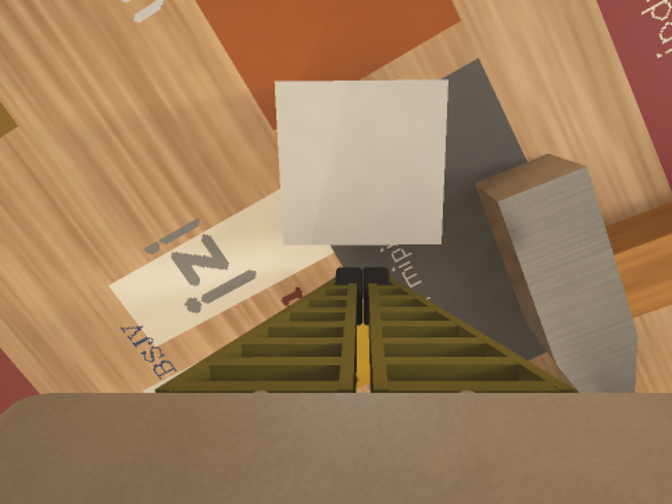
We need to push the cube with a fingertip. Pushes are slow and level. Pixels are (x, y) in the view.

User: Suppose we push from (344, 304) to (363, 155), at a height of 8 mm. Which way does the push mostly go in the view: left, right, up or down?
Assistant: up

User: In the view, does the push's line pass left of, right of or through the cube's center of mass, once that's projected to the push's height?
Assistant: Through it

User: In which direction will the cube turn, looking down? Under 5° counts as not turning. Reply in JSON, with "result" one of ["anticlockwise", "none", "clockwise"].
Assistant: {"result": "none"}
